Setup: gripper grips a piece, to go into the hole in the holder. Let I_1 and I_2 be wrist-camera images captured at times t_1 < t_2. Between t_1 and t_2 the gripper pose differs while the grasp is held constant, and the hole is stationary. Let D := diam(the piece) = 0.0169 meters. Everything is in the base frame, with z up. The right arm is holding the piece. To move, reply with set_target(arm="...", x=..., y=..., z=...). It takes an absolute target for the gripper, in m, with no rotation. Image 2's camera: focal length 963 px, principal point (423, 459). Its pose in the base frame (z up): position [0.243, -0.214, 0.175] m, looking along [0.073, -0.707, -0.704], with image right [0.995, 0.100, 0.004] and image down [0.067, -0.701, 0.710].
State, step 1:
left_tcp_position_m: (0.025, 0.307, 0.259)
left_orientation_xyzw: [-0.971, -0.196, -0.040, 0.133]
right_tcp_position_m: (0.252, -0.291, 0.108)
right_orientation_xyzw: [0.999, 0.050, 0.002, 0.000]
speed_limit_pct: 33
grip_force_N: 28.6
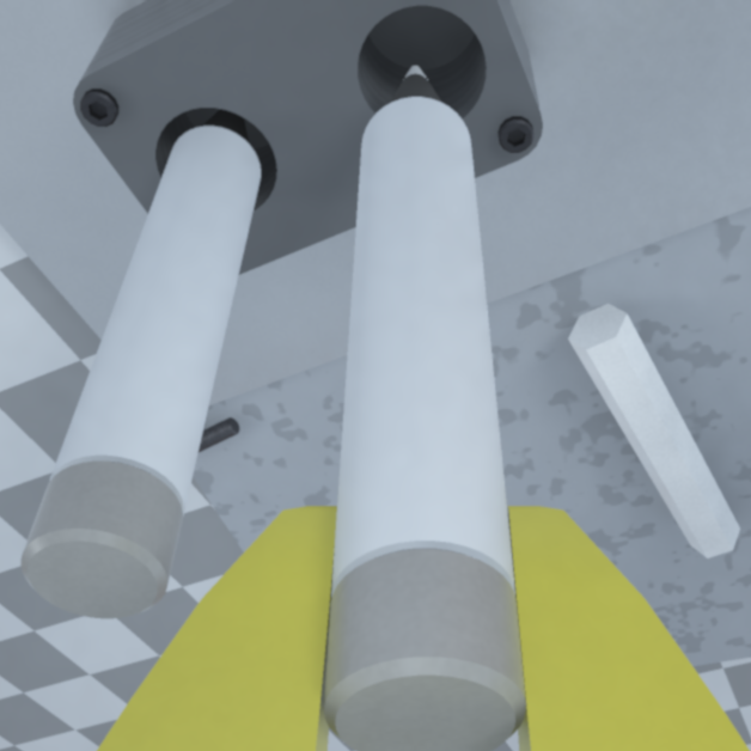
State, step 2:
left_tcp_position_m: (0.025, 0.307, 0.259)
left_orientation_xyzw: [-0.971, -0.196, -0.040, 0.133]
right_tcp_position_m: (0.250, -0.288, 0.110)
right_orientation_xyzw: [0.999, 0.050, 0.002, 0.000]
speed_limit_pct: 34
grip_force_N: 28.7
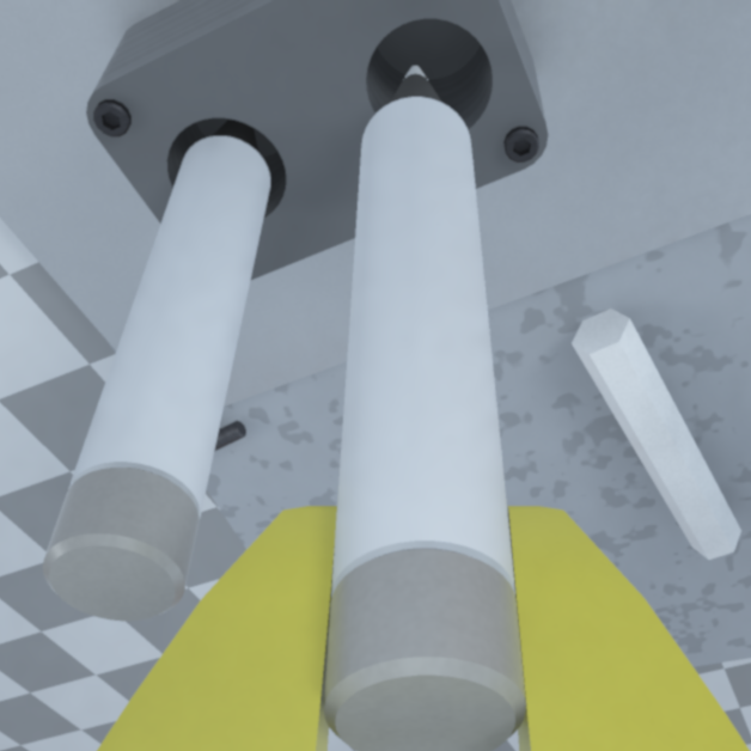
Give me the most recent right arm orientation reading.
[0.999, 0.050, 0.002, 0.000]
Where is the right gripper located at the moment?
(0.250, -0.288, 0.110)
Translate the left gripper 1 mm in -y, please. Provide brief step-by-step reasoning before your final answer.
Now at (0.025, 0.307, 0.259)
Move by (0.000, -0.001, 0.000)
x: 0.025 + 0.000 = 0.025
y: 0.307 - 0.001 = 0.306
z: 0.259 + 0.000 = 0.259
Final answer: set_target(arm="left", x=0.025, y=0.306, z=0.259)
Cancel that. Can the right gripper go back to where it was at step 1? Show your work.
Now at (0.250, -0.288, 0.110)
Move by (0.002, -0.003, -0.002)
x: 0.250 + 0.002 = 0.252
y: -0.288 - 0.003 = -0.291
z: 0.110 - 0.002 = 0.108
Final answer: set_target(arm="right", x=0.252, y=-0.291, z=0.108)
